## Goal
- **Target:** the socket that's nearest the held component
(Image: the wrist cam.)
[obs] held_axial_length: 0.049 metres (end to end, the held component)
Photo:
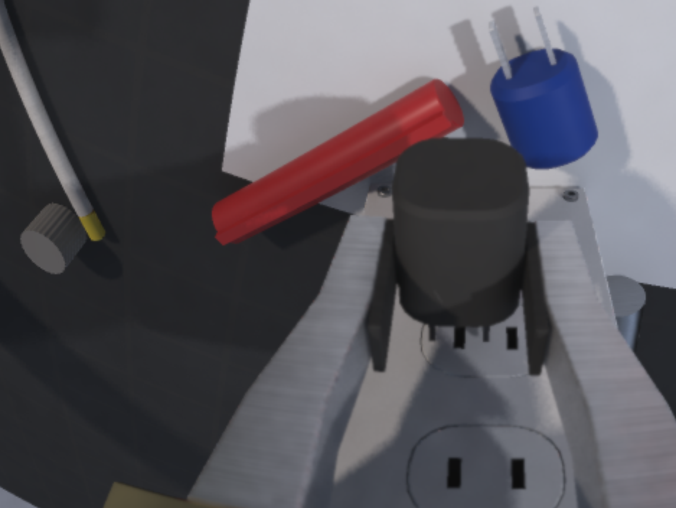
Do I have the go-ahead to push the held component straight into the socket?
Not yet. Shift the held component 0.65 cm right. Then push it straight in.
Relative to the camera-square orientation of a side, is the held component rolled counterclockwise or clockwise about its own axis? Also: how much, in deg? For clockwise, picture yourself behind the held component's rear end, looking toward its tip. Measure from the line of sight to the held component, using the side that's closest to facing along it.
0 degrees
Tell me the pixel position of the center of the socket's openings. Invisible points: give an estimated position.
(485, 337)
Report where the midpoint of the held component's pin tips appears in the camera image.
(459, 333)
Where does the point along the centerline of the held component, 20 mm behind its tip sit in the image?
(459, 276)
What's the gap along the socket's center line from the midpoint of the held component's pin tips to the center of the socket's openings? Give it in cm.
0.12 cm
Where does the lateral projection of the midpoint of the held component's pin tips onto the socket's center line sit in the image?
(486, 334)
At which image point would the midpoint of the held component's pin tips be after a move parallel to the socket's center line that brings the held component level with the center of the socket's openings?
(459, 336)
